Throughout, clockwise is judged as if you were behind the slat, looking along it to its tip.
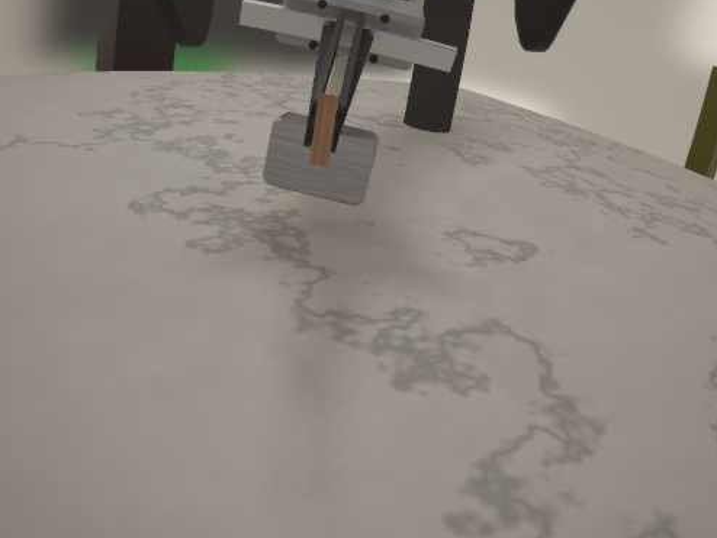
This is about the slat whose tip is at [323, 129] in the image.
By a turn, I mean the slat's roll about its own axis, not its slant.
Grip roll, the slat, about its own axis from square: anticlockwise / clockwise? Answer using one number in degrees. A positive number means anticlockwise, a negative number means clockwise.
-5
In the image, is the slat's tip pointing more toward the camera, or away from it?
Toward
